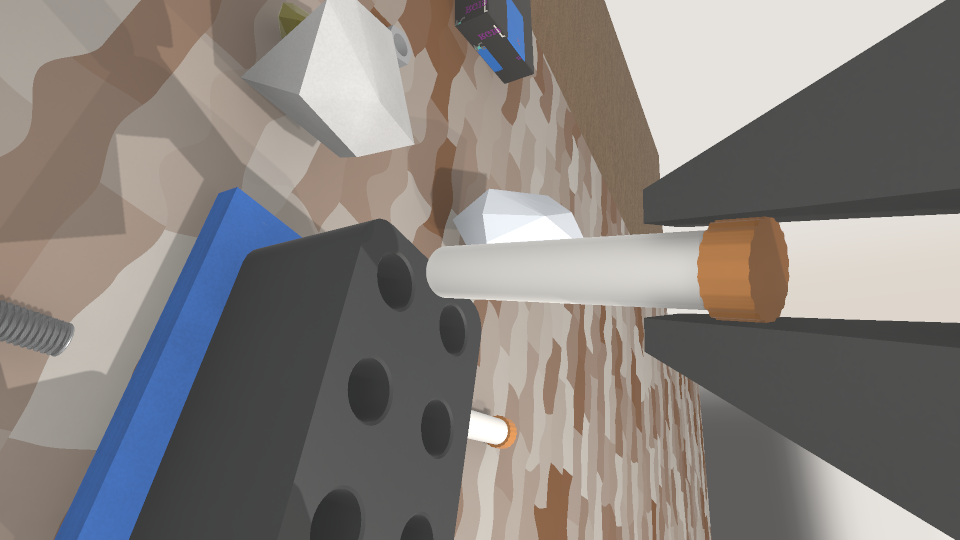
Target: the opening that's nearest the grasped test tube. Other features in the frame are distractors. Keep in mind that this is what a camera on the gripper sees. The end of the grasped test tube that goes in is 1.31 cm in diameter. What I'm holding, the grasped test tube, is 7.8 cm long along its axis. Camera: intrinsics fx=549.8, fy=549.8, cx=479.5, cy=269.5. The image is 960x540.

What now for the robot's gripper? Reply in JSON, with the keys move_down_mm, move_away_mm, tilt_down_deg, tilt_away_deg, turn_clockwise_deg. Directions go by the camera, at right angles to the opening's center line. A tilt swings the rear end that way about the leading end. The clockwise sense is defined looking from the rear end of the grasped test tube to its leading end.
{"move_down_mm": 0.1, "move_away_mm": 3.2, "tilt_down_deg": -6, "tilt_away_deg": 20, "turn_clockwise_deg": 0}
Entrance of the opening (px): (397, 280)
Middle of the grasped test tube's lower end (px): (444, 272)
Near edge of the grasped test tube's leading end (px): (426, 274)
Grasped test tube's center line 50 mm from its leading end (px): (612, 270)
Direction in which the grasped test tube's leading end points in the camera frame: [-0.68, 0.01, 0.73]
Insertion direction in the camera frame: [-0.87, 0.15, 0.46]
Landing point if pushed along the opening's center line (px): (390, 281)
